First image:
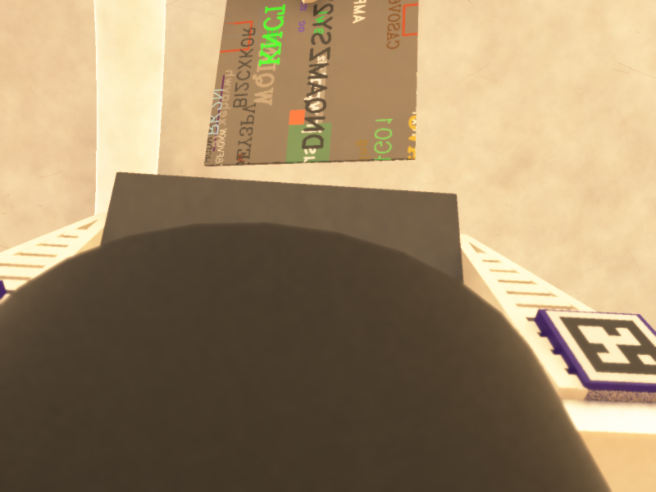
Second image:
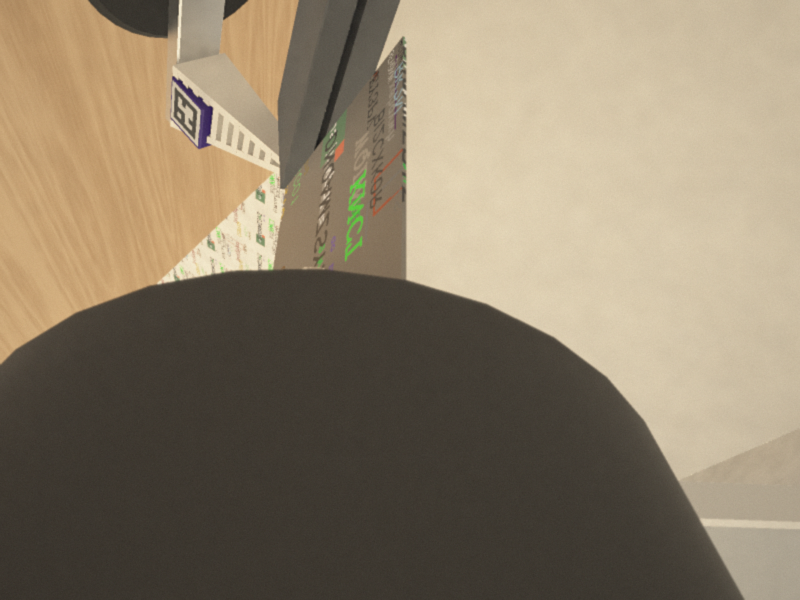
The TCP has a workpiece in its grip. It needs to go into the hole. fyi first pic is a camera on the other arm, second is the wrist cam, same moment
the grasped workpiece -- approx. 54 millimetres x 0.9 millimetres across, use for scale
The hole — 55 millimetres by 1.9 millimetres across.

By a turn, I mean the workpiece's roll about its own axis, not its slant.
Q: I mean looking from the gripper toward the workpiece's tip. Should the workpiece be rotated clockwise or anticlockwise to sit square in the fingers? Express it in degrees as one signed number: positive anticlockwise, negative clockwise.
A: 30
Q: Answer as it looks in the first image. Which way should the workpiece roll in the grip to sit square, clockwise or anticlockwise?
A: Clockwise
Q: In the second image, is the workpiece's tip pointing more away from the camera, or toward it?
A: Away
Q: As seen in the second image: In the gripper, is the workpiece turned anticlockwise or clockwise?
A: Clockwise
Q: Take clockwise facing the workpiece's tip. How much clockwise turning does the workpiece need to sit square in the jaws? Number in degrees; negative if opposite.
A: 30
